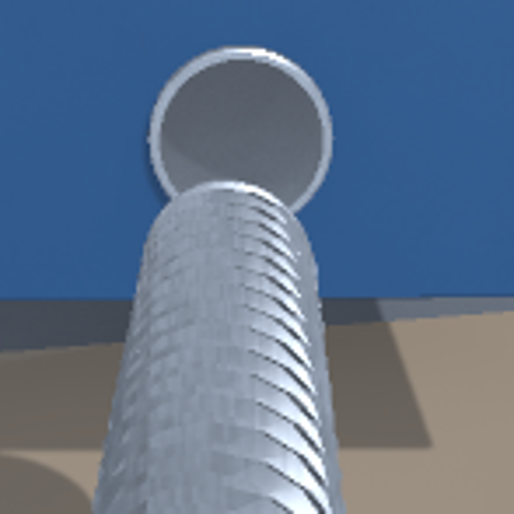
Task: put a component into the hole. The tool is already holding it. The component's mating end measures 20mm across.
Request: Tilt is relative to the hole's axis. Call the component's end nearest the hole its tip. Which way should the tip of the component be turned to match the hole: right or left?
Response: Left

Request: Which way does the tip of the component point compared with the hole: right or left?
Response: Right

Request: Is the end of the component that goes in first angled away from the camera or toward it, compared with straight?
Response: away

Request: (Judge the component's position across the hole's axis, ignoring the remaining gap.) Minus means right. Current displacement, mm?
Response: 4 mm

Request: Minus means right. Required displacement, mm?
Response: -4 mm

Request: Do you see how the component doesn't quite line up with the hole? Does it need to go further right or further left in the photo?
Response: It needs to go further right.

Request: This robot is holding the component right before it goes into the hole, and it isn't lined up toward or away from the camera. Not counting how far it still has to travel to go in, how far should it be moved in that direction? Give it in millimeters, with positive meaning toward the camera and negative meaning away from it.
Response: +7 mm

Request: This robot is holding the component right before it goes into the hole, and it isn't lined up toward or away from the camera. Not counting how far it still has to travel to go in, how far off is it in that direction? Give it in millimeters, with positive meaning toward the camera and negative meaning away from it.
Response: -7 mm
